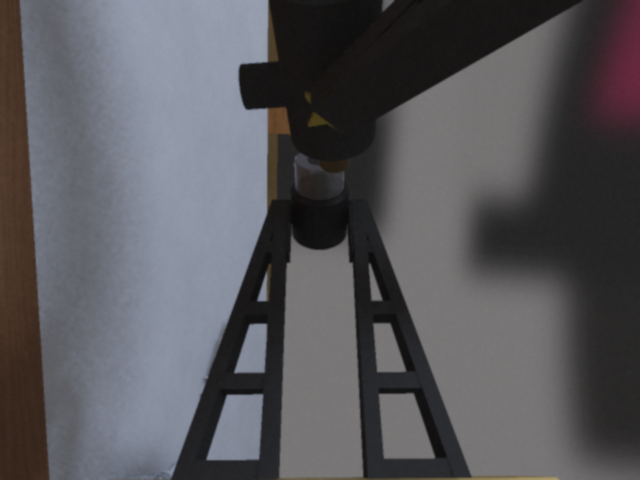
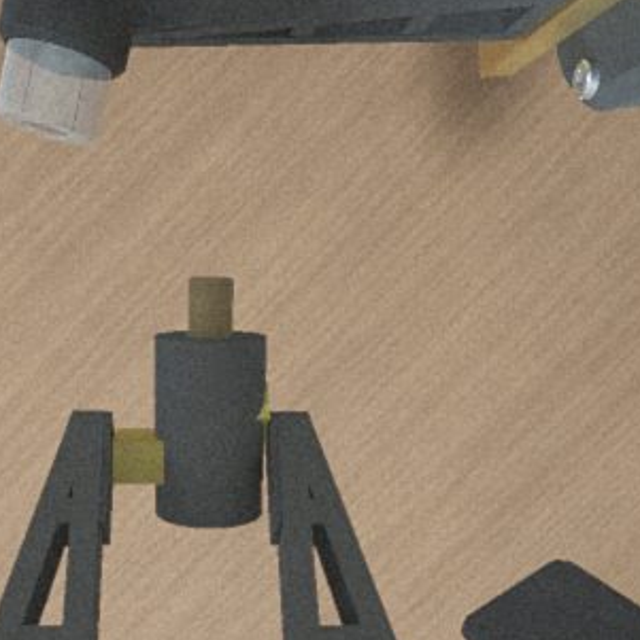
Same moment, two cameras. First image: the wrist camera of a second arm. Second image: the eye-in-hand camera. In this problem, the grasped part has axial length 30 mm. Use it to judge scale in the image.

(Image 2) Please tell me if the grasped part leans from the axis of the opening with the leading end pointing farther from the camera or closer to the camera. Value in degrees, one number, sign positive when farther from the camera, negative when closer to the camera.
-3

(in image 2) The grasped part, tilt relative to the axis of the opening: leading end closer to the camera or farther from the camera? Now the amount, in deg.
closer, 3 degrees

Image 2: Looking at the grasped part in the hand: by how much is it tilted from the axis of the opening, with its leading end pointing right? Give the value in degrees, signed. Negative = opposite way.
-15

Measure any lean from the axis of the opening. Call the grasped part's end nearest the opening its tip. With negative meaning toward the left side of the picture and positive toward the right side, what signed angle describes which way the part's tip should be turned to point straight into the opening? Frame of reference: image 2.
+15°

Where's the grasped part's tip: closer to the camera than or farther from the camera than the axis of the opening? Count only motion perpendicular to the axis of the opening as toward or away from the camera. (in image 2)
closer
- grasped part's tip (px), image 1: (334, 163)
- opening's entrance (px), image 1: (319, 158)
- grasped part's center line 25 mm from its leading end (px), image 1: (326, 20)
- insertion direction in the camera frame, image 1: [0.00, 0.77, 0.64]
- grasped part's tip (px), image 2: (211, 277)
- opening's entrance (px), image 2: (46, 129)
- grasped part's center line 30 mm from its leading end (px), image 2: (208, 511)
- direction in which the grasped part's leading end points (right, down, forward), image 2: [0.00, -0.96, -0.29]
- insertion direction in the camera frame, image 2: [0.25, -0.95, -0.21]
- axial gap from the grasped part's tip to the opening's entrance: 12 mm
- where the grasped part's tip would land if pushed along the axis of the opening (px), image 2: (236, 178)
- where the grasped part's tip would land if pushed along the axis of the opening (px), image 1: (332, 215)

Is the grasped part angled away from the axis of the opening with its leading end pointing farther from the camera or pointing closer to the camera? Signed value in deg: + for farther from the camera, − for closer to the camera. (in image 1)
14

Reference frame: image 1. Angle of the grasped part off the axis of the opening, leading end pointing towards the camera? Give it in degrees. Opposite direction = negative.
-14

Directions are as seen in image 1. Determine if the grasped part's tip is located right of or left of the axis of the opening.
right
